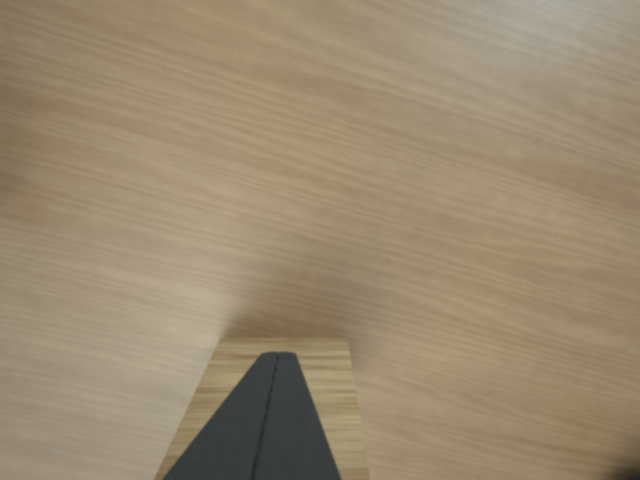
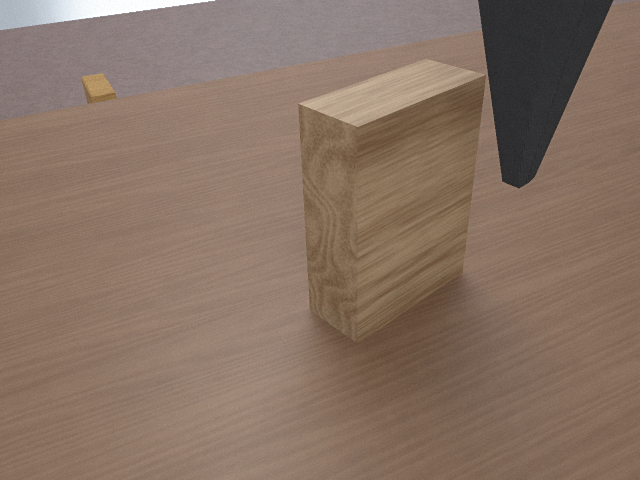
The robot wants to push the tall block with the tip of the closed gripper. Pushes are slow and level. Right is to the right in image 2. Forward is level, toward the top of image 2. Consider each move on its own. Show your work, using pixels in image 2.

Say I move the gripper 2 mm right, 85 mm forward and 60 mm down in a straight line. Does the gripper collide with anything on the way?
Path of the gripper's tip: (518, 183) to (456, 208)
Height above the table: 80 mm to 21 mm
After 58 mm, a finger hits the tall block at (447, 90).
Answer: Yes.

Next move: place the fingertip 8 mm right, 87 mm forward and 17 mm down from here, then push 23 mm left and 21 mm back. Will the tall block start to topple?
Center of mass: (392, 200)
Path: (477, 125) to (433, 146)
The push is 63 mm up, and the edge of the base is 35 mm past the center of mass.
Tipping takes table friction over about 0.6, and most tables have less.
Answer: No.

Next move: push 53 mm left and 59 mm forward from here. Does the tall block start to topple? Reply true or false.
Center of mass: (392, 200)
Path: (518, 183) to (345, 117)
The push is 80 mm up, and the edge of the base is 16 mm past the center of mass.
Tipping takes table friction over about 0.2, and most tables have more.
Answer: true
